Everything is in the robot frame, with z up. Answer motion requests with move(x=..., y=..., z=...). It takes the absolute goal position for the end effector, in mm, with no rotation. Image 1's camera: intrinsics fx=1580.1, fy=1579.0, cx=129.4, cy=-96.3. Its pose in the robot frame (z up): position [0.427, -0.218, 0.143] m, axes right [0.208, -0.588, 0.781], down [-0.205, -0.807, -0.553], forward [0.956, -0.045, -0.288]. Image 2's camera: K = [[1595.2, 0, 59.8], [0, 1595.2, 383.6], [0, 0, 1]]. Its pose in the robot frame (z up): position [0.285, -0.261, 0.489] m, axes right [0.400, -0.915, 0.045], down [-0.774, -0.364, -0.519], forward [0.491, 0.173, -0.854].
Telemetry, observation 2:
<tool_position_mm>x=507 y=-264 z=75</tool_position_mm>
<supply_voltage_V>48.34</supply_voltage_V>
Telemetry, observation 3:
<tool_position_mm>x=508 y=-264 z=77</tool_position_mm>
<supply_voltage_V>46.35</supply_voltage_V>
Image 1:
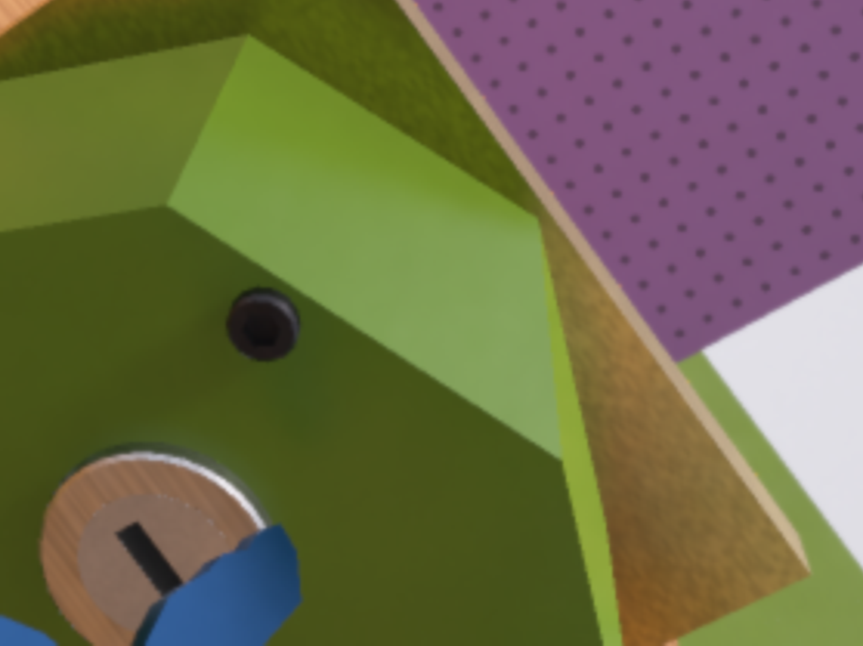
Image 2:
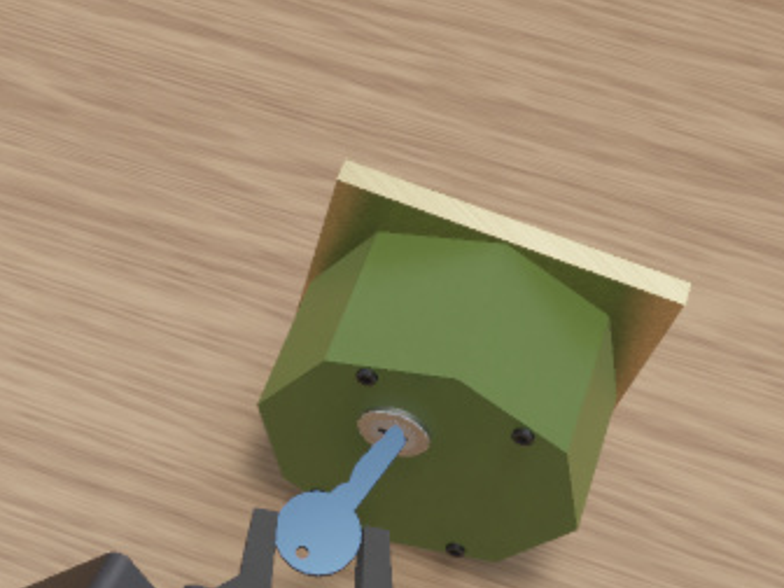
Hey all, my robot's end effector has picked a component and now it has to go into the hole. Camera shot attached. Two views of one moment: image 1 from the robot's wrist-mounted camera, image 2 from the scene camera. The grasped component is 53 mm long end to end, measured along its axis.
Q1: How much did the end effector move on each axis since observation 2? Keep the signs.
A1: x=1 y=0 z=2
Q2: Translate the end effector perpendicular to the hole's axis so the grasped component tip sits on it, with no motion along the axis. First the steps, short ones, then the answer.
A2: Now at x=508 y=-264 z=77
Move by x=0 y=0 z=-15
x: 508 + 0 = 508
y: -264 + 0 = -264
z: 77 - 15 = 62
=> move(x=508, y=-264, z=62)
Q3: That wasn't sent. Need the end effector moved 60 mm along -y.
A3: move(x=508, y=-324, z=77)
